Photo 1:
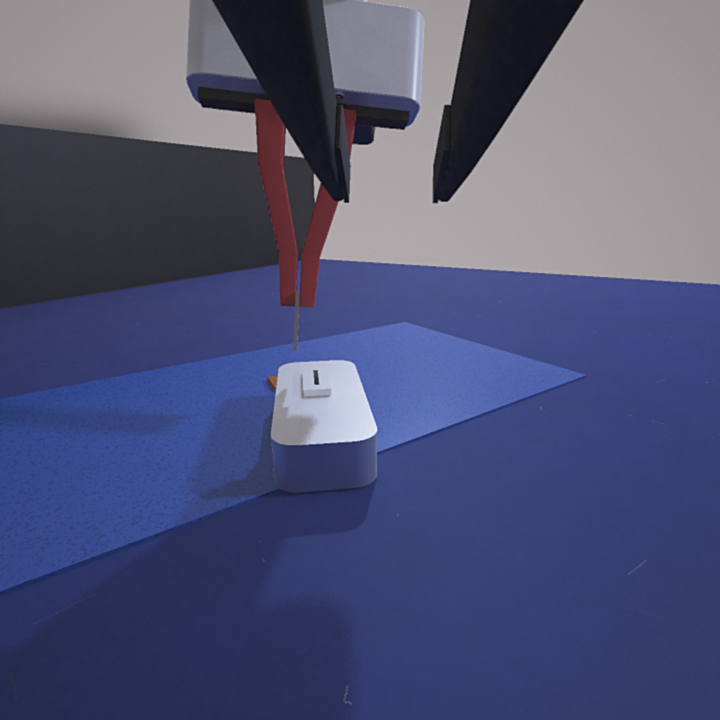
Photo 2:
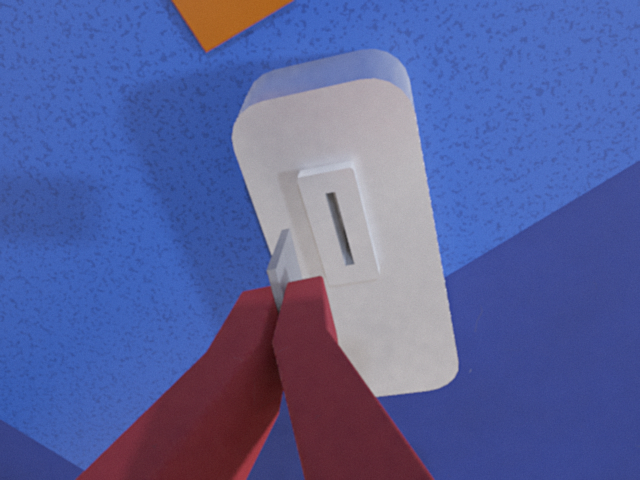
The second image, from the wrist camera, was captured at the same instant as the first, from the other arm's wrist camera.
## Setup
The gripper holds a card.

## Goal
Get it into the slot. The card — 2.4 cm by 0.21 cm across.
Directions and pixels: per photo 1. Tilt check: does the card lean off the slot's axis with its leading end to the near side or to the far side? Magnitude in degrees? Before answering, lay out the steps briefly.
If it were straight, the card would be seen about 73° from end-on
It's seen about 90° from end-on
Its rear end leans 90 - 73 = 17° to the far side, so its leading end points to the near side
So: near side, 17 degrees
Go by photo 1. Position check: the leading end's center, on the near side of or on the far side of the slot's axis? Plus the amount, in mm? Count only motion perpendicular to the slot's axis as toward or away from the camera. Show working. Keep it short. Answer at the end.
Photo 1: leading end at [295, 351], slot at [316, 377]
Photo 2: leading end at [296, 272], slot at [340, 230]
Let g be the gap along the axis, d the offset away from photo 1's camera, and s the offset to the right in photo 1
s ≈ -11.0 mm
In photo 1 it looks 15.2 mm out along the axis: 0.94 g + 0.35 d + 0.01 s = 15.2
In photo 2 it looks 11.6 mm out along the axis: 0.55 g - 0.8 d - 0.23 s = 11.6
Solving: g = 16.3 mm, d = -0.1 mm
So: near side, 0.1 mm
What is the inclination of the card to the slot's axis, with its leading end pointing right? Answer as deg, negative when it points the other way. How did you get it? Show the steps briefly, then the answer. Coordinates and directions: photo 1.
Leading end at [295, 351]
30 mm back along its center line: [297, 297]
If it were straight, that would be at [292, 298]
The difference has a component of 5.3 px right
At about 1.83 px/mm, that's 5.3 / 1.83 = 2.9 mm
Its rear end leans asin(2.9 / 30) = 6° that way, so its leading end points left
So: -6
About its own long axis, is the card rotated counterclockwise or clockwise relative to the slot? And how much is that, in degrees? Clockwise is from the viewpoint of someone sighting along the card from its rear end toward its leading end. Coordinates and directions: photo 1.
0 degrees
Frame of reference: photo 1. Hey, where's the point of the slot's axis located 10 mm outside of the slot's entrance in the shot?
[315, 360]
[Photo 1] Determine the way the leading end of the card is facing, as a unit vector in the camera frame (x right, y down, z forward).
[-0.05, 1.00, 0.01]
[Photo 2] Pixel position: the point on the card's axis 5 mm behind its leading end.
[295, 278]
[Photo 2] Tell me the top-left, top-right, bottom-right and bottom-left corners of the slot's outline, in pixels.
[324, 193], [335, 191], [354, 264], [345, 266]
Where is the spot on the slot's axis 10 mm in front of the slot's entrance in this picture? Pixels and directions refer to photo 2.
[339, 251]
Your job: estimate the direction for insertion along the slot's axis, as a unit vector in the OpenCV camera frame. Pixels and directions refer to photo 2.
[0.07, -0.56, 0.82]
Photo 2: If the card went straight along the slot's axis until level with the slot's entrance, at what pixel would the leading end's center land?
[302, 237]
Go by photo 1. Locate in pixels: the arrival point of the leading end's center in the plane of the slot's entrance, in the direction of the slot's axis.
[296, 378]
